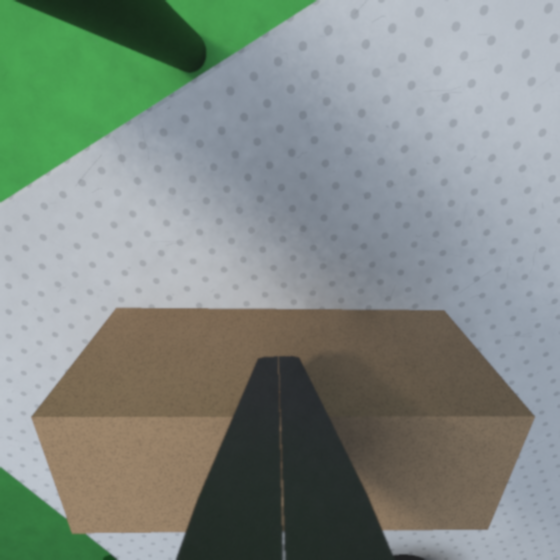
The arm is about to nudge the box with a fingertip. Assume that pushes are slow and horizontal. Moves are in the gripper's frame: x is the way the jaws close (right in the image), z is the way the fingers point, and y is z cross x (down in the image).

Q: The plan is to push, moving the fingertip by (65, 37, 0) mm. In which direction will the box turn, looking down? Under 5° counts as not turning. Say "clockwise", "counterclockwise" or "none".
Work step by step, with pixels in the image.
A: The push goes from (278, 360) to (430, 424).
In the image, it goes mostly right.
The center of mass is at (282, 407). Projected to the push's height, it's at (284, 454).
The push's line passes above the center of mass.
Pushing right, above the center of mass, turns it clockwise.
Answer: clockwise
